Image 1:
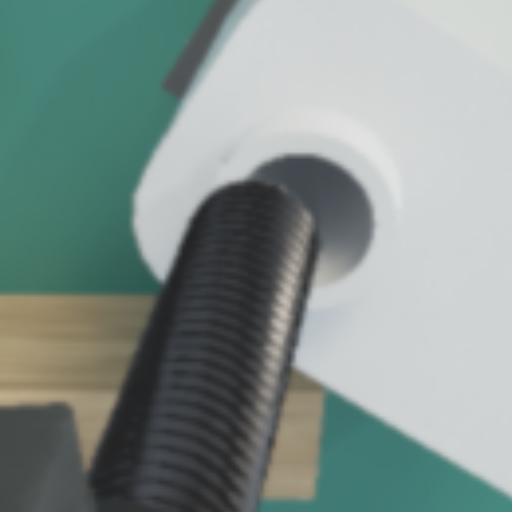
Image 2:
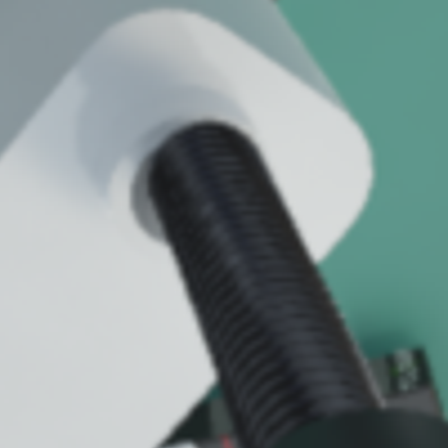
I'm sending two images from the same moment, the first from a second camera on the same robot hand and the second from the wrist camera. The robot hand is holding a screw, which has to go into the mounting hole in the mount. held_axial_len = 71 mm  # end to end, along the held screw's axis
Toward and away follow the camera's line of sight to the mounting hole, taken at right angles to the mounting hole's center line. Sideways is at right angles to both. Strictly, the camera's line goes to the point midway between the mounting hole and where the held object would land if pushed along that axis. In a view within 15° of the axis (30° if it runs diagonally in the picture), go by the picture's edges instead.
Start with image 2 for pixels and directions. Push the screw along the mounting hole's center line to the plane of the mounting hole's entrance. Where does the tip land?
[196, 156]
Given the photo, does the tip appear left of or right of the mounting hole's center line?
Right
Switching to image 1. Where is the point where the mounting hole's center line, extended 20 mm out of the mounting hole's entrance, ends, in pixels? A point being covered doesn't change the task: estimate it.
[276, 315]
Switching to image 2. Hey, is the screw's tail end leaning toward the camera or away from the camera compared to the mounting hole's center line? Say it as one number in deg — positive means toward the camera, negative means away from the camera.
1.6
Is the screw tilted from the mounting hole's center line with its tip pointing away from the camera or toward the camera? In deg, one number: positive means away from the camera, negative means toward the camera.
1.6
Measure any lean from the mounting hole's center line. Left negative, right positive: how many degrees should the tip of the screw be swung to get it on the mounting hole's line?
-1.7°
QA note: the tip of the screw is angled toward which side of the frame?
Right
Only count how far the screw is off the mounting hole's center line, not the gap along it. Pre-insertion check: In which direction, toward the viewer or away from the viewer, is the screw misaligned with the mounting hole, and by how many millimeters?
Toward the viewer, 3.5 mm
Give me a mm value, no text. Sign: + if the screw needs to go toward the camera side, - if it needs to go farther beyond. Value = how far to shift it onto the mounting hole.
-3.5
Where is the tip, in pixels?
[204, 172]
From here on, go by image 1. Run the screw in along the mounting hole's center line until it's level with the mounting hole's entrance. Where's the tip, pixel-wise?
[259, 223]
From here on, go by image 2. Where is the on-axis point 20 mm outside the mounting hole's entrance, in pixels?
[242, 292]
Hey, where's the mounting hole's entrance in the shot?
[193, 191]
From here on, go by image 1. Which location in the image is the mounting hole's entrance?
[302, 222]
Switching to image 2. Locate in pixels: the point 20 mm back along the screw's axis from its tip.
[247, 272]
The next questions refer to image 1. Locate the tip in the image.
[254, 238]
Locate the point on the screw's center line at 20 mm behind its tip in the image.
[219, 344]
